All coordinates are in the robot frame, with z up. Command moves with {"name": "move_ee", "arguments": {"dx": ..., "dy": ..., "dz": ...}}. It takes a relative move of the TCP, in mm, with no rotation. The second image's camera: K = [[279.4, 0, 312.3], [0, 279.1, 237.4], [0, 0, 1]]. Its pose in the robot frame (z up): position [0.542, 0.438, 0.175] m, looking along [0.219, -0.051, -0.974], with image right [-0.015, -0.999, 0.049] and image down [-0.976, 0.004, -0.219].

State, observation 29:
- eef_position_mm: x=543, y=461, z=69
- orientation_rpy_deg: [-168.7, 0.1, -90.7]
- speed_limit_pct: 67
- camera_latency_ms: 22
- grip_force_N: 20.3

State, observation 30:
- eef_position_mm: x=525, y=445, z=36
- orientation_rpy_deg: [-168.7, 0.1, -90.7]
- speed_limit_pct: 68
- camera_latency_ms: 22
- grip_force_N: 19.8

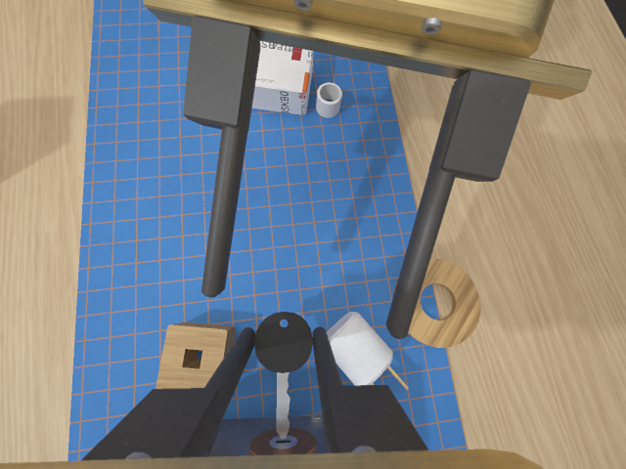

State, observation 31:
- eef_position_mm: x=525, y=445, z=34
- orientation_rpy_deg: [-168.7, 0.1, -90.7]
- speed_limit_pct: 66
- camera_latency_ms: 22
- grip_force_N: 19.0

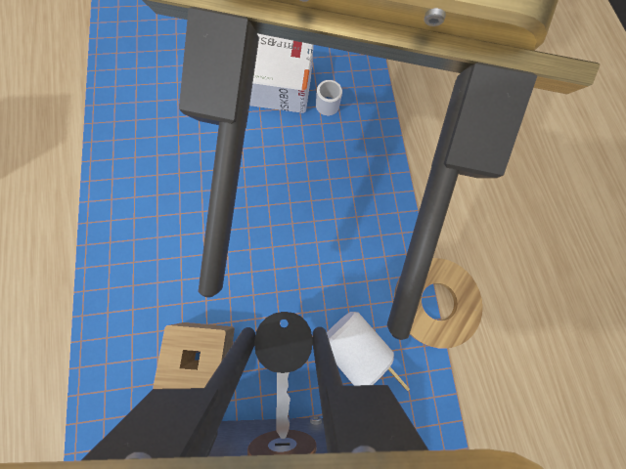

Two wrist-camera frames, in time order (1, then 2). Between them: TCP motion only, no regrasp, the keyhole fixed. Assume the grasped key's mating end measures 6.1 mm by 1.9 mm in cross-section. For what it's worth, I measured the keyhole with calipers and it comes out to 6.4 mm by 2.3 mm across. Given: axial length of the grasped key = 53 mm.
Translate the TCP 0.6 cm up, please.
{"name": "move_ee", "arguments": {"dx": 0, "dy": 0, "dz": 6}}
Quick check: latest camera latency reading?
22 ms
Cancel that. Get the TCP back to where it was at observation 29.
{"name": "move_ee", "arguments": {"dx": 18, "dy": 16, "dz": 35}}
